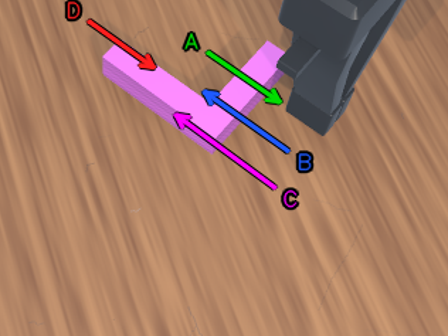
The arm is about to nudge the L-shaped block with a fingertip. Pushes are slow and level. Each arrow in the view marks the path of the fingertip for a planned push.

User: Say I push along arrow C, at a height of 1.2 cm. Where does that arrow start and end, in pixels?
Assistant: From [274, 187] to [176, 115]

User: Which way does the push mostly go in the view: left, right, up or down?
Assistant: left

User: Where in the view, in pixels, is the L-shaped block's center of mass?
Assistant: [198, 92]

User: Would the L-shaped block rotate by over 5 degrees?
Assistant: Yes.
